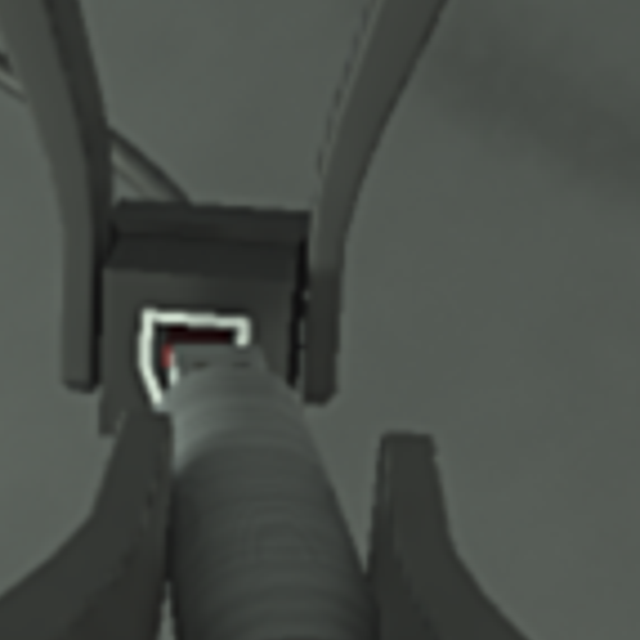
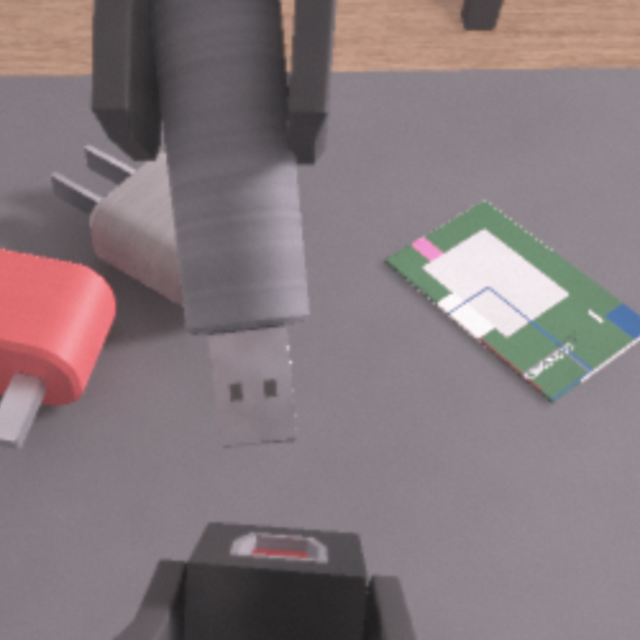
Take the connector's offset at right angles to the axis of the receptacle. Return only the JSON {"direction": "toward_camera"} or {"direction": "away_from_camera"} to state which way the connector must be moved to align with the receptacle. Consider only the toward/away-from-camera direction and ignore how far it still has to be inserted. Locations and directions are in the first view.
{"direction": "away_from_camera"}
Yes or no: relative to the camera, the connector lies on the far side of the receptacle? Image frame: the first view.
No
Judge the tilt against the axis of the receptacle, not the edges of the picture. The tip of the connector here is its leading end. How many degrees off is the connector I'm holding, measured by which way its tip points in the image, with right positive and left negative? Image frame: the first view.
-9°
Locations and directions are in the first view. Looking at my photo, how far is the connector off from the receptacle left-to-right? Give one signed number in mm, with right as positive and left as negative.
+2.4 mm
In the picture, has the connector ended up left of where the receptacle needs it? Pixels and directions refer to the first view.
No
